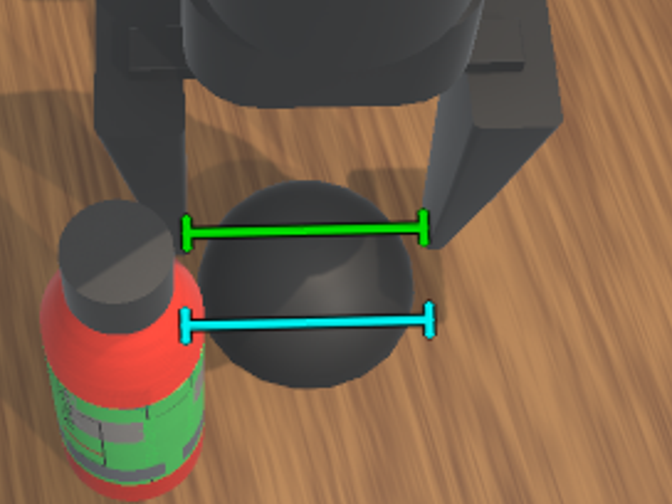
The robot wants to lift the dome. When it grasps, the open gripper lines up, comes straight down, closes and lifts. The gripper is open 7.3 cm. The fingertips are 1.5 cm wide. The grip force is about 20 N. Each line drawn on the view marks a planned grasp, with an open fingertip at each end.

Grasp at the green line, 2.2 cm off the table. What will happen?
It slips out of the fingers as they lift.
